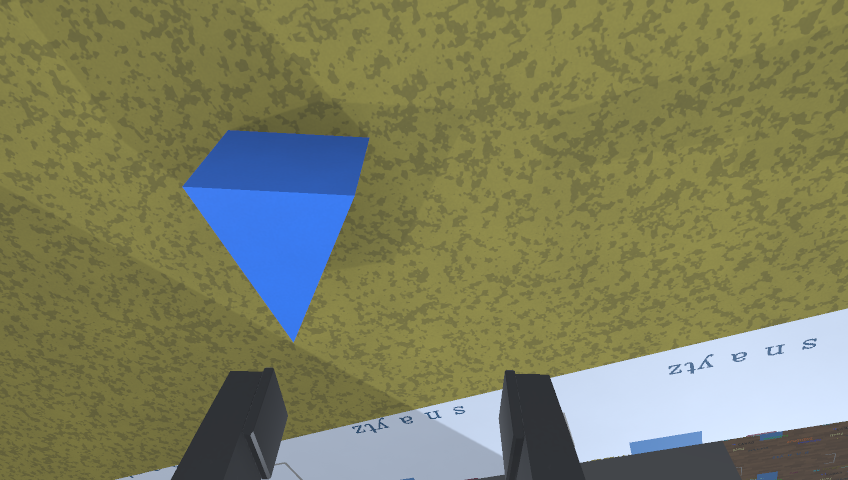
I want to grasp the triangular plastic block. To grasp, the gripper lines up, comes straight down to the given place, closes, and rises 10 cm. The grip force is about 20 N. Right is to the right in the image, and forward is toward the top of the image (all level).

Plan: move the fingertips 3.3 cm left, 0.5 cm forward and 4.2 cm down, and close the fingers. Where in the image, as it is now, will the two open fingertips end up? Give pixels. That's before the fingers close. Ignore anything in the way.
[200, 251] and [369, 252]

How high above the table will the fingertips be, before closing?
3.8 cm

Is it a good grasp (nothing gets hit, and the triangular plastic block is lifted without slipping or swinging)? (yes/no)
no

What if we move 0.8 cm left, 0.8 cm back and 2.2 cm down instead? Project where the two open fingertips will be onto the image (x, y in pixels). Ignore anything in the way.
[279, 338] and [460, 340]

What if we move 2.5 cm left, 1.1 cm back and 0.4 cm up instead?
[176, 432] and [386, 435]

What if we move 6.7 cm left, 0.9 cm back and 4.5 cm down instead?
[105, 281] and [260, 282]

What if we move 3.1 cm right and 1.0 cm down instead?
[425, 358] and [632, 360]
